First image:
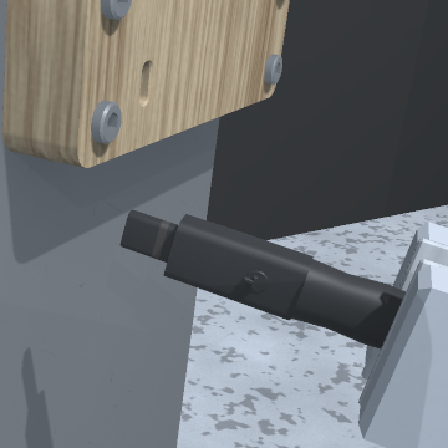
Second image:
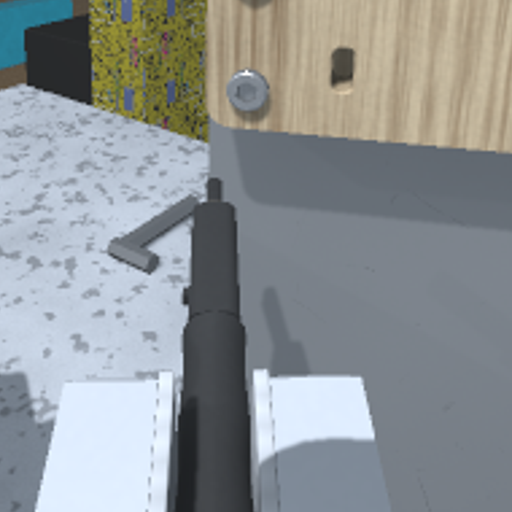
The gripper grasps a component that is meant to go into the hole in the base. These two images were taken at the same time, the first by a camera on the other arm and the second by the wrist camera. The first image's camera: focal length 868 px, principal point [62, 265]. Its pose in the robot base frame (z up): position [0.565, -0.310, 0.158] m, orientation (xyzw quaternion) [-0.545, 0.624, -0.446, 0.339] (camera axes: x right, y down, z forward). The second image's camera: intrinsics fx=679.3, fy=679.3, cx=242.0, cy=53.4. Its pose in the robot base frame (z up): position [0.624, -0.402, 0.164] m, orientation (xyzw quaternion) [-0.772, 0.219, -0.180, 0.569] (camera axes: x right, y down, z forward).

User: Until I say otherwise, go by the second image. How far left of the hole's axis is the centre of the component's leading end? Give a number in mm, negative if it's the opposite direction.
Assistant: +11.1
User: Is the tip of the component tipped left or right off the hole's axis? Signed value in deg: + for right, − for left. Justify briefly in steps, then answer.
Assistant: Tip at [214, 193]
30 mm back along its center line: [214, 418]
If it were straight, that would be at [140, 368]
The difference has a component of 83.0 px right
At about 12.15 px/mm, that's 83.0 / 12.15 = 6.8 mm
Its rear end leans asin(6.8 / 30) = 13° that way, so its tip points left
So: -13
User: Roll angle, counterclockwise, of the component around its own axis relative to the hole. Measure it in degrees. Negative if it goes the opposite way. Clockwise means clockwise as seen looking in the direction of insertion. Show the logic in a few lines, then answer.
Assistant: Across its tip, its midline runs from [206, 193] to [222, 193]
Matched to the hole, that would run from [206, 193] to [222, 193]
So it's rolled about 0°
So: 0
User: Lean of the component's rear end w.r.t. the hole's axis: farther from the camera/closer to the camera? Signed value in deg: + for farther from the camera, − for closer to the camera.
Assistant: +7
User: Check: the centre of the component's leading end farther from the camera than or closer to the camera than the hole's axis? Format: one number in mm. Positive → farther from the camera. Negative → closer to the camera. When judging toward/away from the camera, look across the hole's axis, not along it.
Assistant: +17.7
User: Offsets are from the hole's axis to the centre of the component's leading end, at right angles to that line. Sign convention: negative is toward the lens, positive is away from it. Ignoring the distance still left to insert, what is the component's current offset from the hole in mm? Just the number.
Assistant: 17.7
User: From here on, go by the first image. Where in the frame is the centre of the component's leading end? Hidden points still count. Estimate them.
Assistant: [126, 227]
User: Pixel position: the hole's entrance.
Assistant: [146, 83]
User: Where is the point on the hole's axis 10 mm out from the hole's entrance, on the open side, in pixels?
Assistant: [215, 95]
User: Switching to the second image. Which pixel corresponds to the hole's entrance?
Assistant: [342, 71]
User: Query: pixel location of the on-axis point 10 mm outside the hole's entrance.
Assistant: [341, 99]
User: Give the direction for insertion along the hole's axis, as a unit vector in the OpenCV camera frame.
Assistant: [0.16, -0.28, 0.95]
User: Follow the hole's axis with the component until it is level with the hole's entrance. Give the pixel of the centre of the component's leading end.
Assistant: [223, 171]
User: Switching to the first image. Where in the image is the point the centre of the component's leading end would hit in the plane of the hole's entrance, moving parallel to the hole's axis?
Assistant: [82, 216]
